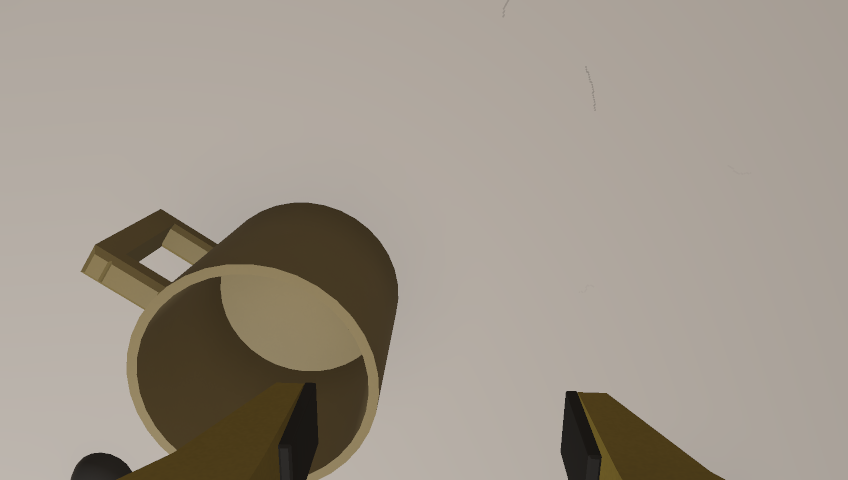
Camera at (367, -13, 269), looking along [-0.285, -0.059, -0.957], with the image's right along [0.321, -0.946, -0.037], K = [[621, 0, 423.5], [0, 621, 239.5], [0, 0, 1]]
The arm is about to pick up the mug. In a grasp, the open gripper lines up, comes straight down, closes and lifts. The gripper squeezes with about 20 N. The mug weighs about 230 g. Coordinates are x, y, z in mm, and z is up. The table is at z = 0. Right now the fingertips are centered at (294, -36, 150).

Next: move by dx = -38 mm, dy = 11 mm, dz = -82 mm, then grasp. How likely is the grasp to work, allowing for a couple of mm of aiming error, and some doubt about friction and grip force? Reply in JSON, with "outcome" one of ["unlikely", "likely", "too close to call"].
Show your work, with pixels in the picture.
Open fingertips: (304, 364) and (453, 368)
Their height above the table: 67 mm
Way in: clear.
The fingers overlap it by 18 mm from their tips.
Width at the pads: 3 mm
Once gripped, the pads press on it head-on.
Weight: about 230 g
Center of mass: (276, 315), 46 mm horizontally from the middle of where it's gripped
The pads can hold that.
Answer: {"outcome": "likely"}

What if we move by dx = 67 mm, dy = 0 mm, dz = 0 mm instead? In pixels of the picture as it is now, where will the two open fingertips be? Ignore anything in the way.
(413, 122) and (700, 127)

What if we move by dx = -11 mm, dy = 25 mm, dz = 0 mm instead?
(199, 421) and (439, 429)

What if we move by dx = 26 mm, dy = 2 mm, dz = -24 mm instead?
(357, 268) and (577, 274)
